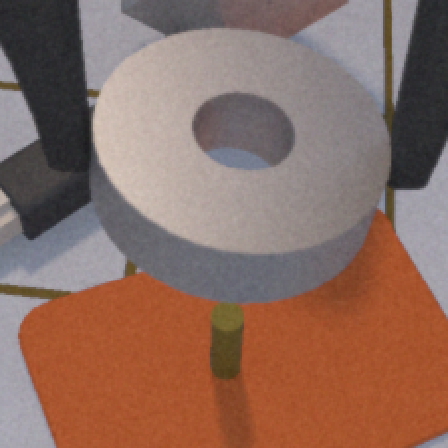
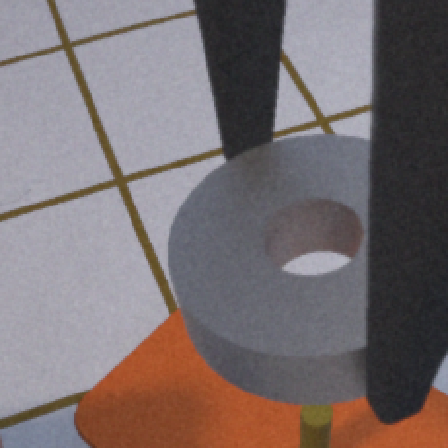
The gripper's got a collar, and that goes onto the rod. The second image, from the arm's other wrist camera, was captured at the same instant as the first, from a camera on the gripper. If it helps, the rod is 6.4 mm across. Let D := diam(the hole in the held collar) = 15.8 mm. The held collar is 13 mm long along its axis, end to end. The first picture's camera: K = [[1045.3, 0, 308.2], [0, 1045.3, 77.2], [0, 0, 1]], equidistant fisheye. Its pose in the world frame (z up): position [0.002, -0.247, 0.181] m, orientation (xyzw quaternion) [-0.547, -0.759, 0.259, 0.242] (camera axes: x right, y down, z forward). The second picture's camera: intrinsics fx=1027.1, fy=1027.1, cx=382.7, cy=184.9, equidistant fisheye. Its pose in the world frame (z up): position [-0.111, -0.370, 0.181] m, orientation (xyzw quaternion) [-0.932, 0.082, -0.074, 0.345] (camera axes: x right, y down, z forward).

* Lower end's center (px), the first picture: (232,185)
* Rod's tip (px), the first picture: (227,316)
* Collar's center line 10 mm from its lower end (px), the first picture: (241,143)
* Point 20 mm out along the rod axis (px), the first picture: (229,263)
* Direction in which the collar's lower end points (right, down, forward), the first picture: [-0.19, 0.70, 0.68]
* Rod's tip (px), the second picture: (316,411)
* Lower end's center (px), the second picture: (319,288)
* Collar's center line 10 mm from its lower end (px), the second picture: (314,248)
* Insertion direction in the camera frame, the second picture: [-0.08, 0.66, 0.75]
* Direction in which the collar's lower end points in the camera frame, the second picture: [0.04, 0.70, 0.71]
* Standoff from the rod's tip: 43 mm
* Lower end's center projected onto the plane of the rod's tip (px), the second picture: (313,413)
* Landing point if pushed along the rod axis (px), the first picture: (227,312)
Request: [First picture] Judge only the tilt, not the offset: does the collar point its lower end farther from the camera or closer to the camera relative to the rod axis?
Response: Closer
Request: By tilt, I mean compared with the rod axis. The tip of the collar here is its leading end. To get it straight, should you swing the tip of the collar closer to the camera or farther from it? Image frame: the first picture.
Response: farther
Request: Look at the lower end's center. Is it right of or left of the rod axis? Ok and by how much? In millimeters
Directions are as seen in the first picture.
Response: 0 mm
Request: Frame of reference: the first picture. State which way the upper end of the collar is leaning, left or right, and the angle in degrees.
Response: Right, 6 degrees
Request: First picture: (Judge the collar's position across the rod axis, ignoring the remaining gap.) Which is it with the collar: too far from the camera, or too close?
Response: Too far from the camera, 1 mm.
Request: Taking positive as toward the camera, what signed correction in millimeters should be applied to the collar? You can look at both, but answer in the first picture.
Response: +1 mm
